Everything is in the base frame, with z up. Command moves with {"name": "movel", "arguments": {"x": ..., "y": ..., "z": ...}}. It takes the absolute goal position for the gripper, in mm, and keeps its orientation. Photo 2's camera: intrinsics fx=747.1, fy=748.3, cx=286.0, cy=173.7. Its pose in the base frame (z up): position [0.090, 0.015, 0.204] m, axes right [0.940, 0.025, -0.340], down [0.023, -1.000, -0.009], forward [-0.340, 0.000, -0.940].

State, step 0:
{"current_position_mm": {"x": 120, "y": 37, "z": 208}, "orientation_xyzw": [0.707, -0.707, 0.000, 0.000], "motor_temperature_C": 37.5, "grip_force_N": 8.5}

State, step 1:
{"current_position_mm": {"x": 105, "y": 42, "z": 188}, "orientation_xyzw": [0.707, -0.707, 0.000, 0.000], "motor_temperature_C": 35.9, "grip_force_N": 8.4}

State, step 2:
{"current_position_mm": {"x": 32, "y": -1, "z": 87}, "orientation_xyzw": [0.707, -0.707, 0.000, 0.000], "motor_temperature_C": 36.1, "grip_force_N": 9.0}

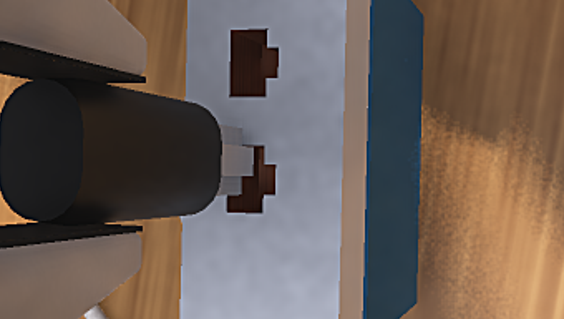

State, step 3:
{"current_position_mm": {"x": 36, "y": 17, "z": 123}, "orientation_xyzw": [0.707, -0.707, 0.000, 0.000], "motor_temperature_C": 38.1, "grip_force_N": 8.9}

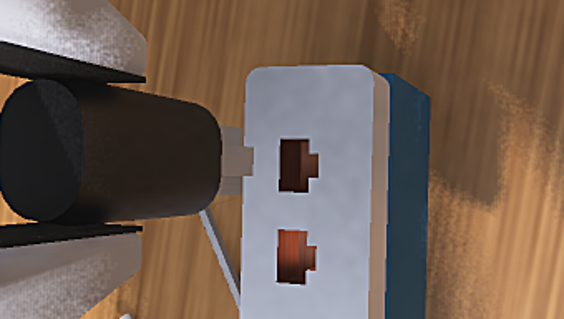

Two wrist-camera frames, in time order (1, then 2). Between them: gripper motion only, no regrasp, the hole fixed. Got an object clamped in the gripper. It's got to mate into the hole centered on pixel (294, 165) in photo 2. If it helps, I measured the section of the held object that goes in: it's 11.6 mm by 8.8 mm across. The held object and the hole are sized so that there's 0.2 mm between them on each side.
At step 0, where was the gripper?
{"x": 120, "y": 37, "z": 208}
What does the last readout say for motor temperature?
38.1 C
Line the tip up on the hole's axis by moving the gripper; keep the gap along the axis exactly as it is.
{"name": "movel", "arguments": {"x": 36, "y": 17, "z": 123}}
